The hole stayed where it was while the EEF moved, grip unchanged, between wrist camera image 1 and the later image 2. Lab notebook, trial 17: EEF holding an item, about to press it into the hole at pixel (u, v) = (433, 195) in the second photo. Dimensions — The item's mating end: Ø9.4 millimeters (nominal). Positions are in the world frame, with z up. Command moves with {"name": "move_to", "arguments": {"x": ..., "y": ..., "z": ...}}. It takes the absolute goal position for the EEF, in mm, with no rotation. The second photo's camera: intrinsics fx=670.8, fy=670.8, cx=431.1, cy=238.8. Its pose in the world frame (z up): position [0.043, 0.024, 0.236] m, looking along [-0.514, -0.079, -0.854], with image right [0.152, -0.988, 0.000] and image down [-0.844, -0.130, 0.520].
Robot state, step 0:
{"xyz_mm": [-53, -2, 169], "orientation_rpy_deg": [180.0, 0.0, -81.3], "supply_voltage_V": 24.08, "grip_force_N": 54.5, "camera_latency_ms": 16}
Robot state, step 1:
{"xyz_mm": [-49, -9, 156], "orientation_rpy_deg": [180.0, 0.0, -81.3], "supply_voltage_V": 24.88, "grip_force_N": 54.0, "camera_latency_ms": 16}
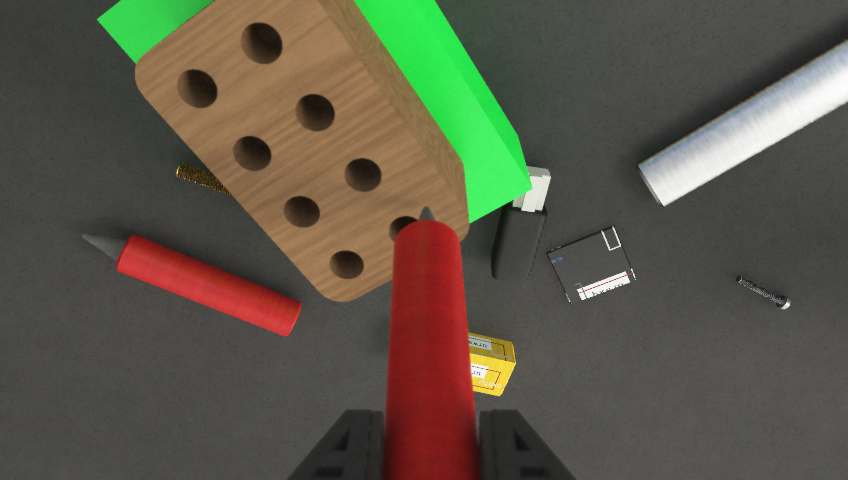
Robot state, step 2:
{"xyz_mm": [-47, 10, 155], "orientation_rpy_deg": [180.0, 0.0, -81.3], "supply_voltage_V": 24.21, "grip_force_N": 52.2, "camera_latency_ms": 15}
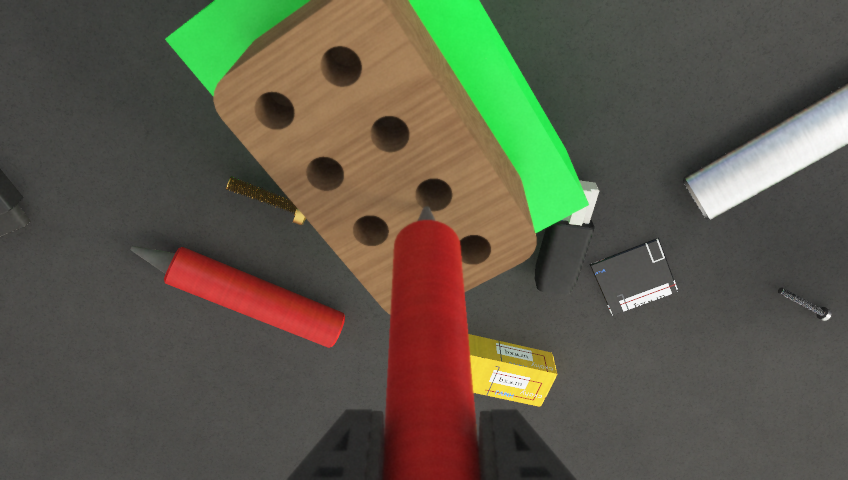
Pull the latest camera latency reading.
15 ms
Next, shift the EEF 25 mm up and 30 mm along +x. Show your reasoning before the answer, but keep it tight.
Now at [-47, 10, 155]
Move by [30, 0, 25]
x: -47 + 30 = -17
y: 10 + 0 = 10
z: 155 + 25 = 180
So: {"name": "move_to", "arguments": {"x": -17, "y": 10, "z": 180}}
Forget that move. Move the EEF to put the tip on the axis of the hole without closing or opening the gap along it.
{"name": "move_to", "arguments": {"x": -43, "y": 9, "z": 155}}
